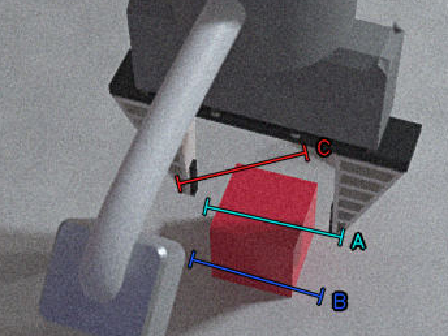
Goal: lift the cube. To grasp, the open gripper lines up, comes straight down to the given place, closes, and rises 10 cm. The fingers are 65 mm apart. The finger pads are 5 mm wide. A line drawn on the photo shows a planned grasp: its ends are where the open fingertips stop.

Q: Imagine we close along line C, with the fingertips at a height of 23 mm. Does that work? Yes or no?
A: No
